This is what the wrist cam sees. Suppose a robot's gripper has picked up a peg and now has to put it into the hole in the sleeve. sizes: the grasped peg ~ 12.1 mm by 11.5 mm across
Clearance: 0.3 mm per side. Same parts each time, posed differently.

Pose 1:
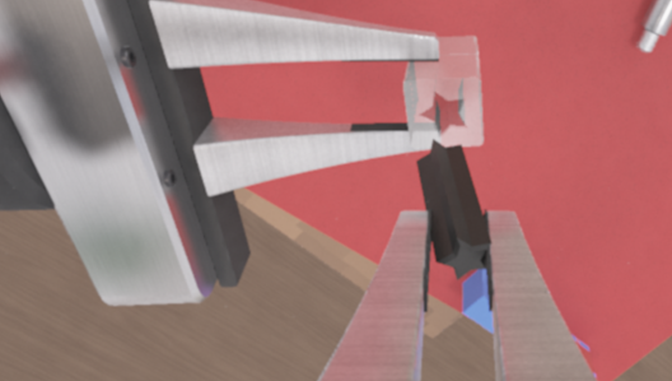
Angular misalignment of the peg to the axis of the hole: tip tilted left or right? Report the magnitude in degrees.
left, 10°
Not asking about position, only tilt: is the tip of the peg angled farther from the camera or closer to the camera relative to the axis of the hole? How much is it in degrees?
closer, 6°
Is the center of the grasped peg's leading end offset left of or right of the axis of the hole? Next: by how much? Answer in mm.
left, 0.4 mm
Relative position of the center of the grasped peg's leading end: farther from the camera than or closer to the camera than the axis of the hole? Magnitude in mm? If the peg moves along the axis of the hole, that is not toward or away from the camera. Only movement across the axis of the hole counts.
farther, 1.6 mm
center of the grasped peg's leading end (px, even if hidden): (440, 156)
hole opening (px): (444, 114)

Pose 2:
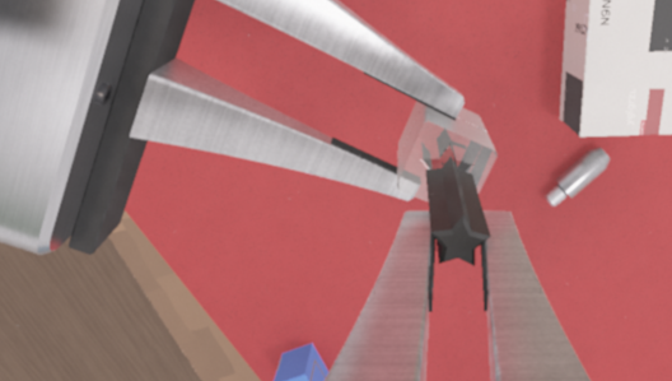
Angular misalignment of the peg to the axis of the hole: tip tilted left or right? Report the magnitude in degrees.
0°
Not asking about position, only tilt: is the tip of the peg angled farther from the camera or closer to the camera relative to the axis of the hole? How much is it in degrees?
0°
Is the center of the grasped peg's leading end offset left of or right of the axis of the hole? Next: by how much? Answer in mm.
left, 0.1 mm
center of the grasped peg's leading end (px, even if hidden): (448, 178)
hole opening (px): (446, 170)

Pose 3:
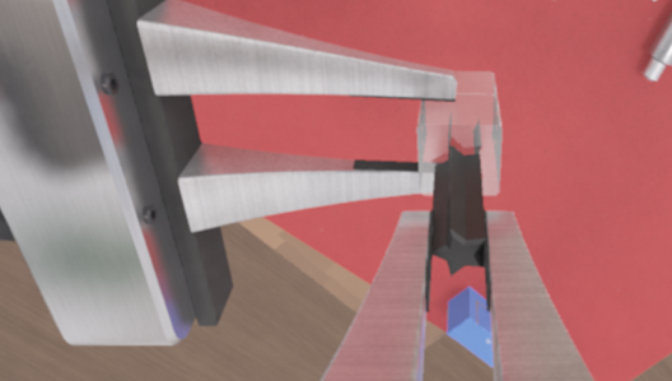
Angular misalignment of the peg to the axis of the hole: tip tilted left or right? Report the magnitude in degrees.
0°
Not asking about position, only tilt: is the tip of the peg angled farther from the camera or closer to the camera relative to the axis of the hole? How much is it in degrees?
0°
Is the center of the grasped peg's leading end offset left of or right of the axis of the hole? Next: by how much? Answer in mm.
0.0 mm
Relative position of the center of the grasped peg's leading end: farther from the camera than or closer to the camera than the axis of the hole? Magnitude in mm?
0.0 mm
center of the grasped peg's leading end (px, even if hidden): (459, 165)
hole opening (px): (459, 161)

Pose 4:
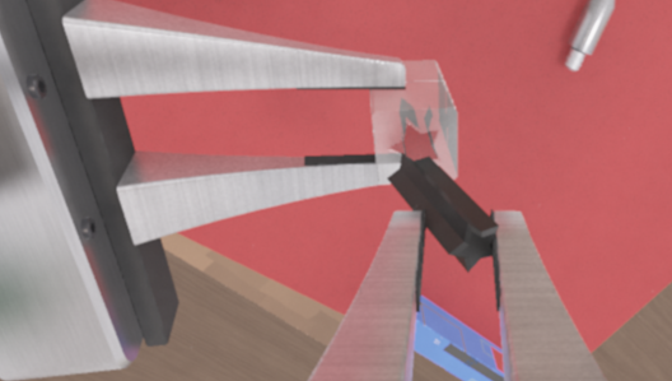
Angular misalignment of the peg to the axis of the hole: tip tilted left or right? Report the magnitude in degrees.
left, 16°
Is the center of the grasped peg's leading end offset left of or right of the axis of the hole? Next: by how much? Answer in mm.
left, 3.1 mm
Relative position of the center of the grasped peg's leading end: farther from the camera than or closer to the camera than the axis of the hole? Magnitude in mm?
farther, 3.1 mm
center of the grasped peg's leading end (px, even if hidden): (409, 172)
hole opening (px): (416, 147)

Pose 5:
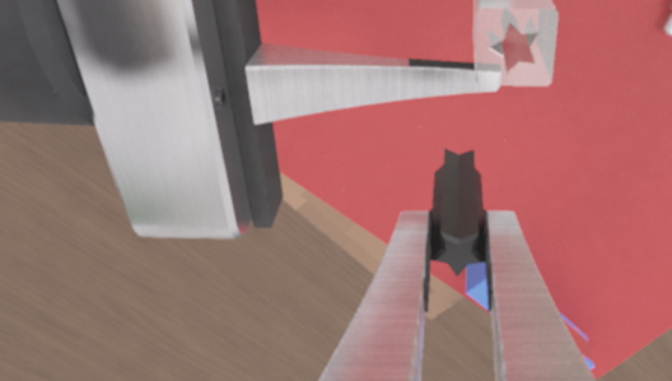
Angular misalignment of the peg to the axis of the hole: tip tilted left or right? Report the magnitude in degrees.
0°
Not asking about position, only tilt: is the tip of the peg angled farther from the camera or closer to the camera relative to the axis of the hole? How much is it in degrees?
0°
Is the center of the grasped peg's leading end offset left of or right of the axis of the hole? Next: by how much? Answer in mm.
left, 18.2 mm
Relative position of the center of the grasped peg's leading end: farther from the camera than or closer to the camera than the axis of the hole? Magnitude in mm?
farther, 19.5 mm
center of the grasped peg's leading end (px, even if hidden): (458, 165)
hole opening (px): (515, 48)

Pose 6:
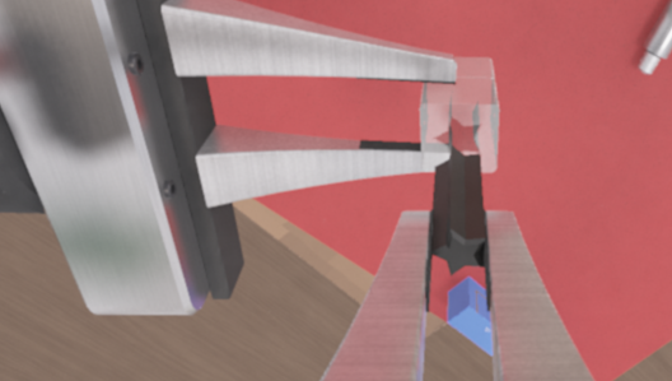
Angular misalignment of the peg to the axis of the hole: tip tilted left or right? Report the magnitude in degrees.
0°
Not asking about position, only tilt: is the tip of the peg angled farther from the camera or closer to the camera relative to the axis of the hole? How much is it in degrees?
0°
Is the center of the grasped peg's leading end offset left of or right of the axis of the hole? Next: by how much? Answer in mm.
right, 0.1 mm
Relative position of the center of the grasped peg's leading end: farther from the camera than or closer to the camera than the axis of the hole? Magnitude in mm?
farther, 0.1 mm
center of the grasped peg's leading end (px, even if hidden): (460, 165)
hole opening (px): (459, 139)
